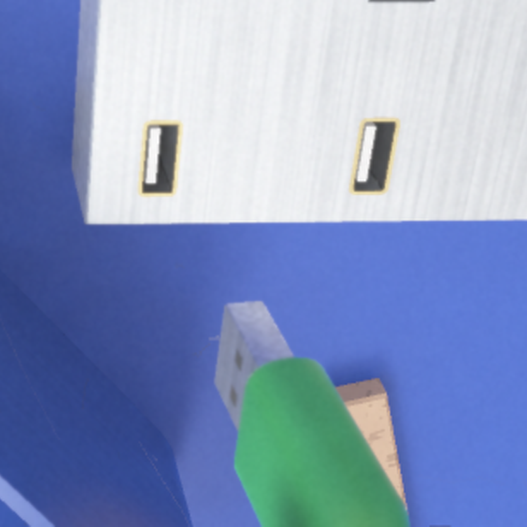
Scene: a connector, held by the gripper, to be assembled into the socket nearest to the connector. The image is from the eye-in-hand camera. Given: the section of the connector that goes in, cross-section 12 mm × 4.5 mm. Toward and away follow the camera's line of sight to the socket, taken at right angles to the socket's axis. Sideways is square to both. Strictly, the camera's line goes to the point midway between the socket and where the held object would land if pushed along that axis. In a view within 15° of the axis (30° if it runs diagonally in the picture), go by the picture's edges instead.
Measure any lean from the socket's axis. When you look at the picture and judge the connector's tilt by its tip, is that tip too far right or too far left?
The tip is too far left.

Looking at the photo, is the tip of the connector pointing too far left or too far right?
It's pointing too far left.

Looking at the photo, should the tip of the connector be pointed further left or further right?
It should be pointed further right.

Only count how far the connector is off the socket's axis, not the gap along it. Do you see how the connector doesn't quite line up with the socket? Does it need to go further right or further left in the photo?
It needs to go further left.

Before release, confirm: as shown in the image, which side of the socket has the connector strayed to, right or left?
Right

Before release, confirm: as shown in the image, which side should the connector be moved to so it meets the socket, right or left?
Left

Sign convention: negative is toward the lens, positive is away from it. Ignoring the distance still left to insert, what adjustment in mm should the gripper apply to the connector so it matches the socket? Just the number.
3.3

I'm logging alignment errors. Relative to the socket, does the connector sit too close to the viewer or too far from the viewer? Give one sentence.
It sits too close to the viewer.

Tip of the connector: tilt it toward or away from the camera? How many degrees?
Away, 3°

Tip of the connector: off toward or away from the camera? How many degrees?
Toward, 3°
